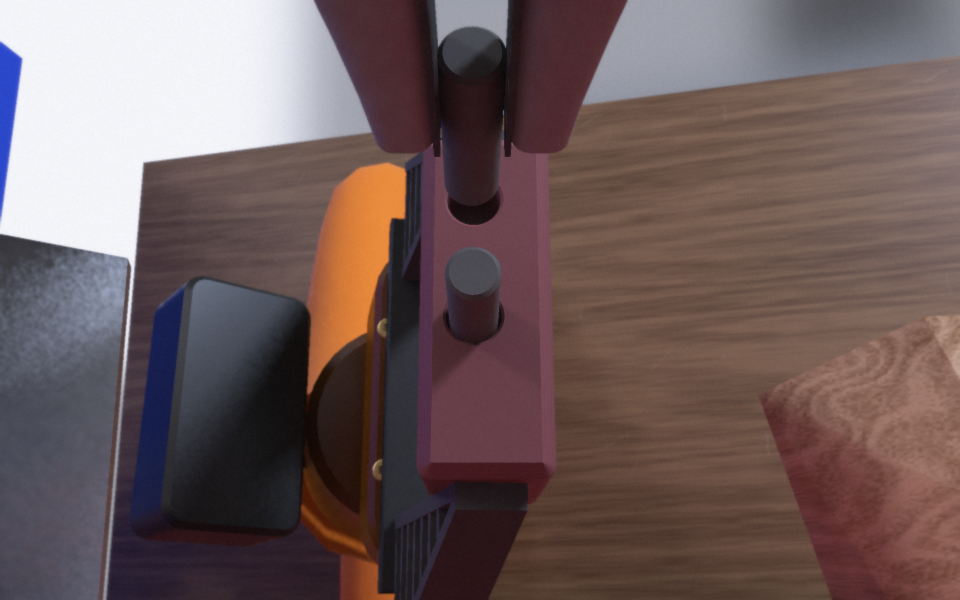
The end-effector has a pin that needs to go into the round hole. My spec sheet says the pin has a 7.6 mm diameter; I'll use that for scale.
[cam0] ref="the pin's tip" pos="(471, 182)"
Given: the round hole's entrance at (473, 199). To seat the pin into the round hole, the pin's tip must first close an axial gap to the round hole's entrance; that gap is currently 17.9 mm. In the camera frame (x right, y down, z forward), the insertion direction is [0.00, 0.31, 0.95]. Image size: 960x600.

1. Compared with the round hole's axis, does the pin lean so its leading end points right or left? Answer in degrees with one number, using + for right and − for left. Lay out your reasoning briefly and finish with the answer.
Leading end at (471, 182)
30 mm back along its center line: (472, 55)
If it were straight, that would be at (469, 61)
The difference has a component of 2.4 px right
At about 9.27 px/mm, that's 2.4 / 9.27 = 0.3 mm
Its tail end leans asin(0.3 / 30) = 1° that way, so its leading end points left
Answer: -1
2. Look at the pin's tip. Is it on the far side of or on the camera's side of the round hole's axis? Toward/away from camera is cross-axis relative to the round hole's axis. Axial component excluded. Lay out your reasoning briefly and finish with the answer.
Leading end at (471, 182), round hole at (473, 199)
Gap along the axis ≈ 17.9 mm
Pushed straight in, it lands at (472, 232)
Its miss has a component of 32.7 px towards the camera
Scale that way ≈ 5.78 px/mm
Offset = 32.7 / 5.78 = 5.7 mm
Answer: Camera's side
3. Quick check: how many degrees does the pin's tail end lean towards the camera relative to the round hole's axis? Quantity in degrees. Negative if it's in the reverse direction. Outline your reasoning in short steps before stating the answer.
Leading end at (471, 182)
30 mm back along its center line: (472, 55)
If it were straight, that would be at (469, 61)
The difference has a component of 6.8 px away from the camera
At about 8.04 px/mm, that's 6.8 / 8.04 = 0.8 mm
Its tail end leans asin(0.8 / 30) = 2° that way, so its leading end points towards the camera
Answer: -2
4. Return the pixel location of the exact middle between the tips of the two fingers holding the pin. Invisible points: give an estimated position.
(472, 122)
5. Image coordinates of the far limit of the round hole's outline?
(473, 175)
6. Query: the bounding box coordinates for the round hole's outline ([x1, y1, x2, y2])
[447, 175, 500, 223]
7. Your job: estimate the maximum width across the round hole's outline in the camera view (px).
53
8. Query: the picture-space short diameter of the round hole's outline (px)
49
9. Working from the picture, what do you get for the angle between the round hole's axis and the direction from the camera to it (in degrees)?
24
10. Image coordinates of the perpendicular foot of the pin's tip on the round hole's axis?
(473, 146)
